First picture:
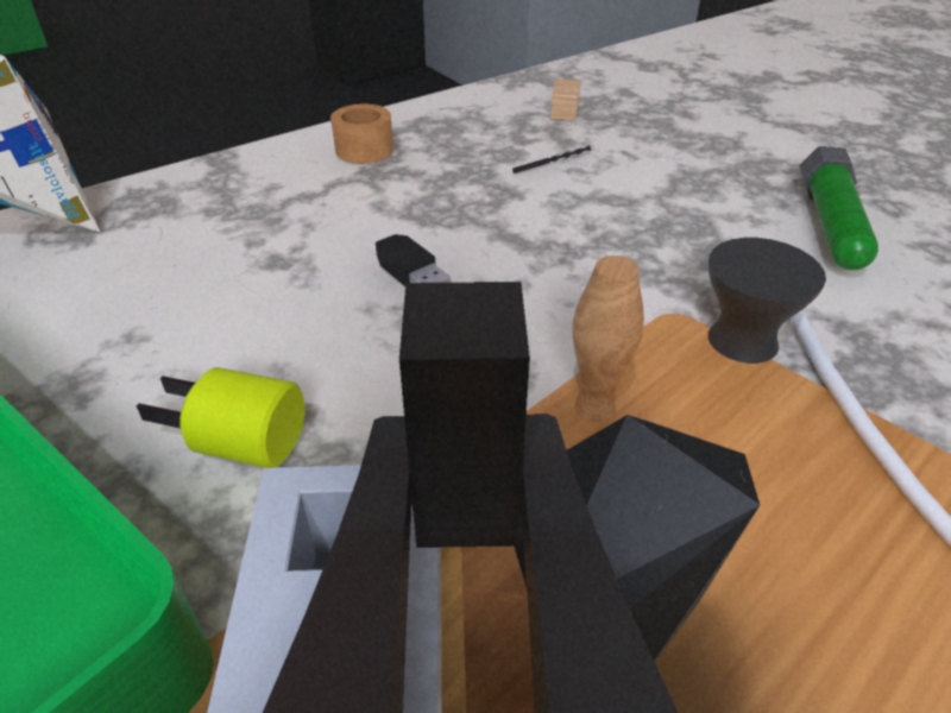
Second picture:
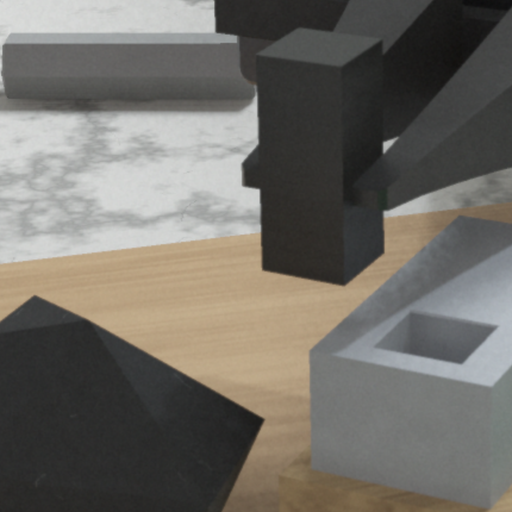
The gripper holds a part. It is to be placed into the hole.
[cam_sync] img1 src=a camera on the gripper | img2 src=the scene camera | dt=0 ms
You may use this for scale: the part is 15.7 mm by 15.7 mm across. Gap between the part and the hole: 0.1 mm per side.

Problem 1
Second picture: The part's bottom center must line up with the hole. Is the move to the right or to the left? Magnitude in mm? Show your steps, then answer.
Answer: Bottom at [323, 261], hole at [434, 336]
Gap along the axis ≈ 8.7 mm
Pushed straight in, it lands at [324, 307]
Its miss has a component of 110.2 px to the left
Scale that way ≈ 5.89 px/mm
Offset = 110.2 / 5.89 = 18.7 mm
Answer: right, 18.7 mm
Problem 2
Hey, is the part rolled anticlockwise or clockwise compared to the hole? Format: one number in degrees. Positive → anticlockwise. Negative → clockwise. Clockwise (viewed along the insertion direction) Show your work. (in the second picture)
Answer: Across its bottom, its midline runs from [282, 254] to [364, 269]
Matched to the hole, that would run from [282, 254] to [365, 269]
So it's rolled about 1° clockwise
Answer: -1
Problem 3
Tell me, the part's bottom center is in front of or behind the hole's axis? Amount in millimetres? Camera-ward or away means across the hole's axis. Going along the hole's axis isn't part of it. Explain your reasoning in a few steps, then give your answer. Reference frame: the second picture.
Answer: The second picture: bottom at [323, 261], hole at [434, 336]
The first picture: bottom at [466, 505], hole at [340, 527]
Let g be the gap along the axis, d the offset away from the second picture's camera, and s the offset to the right in the second picture
s ≈ -18.7 mm
In the second picture it looks 12.5 mm out along the axis: 0.91 g + 0.42 d + 0.01 s = 12.5
In the first picture it looks -1.6 mm out along the axis: 0.6 g - 0.79 d - 0.13 s = -1.6
Solving: g = 8.6 mm, d = 11.6 mm
Answer: behind, 11.6 mm
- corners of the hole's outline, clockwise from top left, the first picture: [300, 491], [388, 489], [384, 566], [286, 569]
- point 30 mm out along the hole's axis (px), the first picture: [315, 405]
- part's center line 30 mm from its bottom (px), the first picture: [464, 370]
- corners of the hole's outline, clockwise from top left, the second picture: [371, 346], [409, 310], [497, 326], [460, 363]
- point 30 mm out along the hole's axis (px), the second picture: [434, 169]
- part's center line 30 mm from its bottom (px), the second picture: [320, 97]
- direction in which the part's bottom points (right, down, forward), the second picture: [0.05, 0.94, 0.34]
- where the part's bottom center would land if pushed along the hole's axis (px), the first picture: [466, 536]
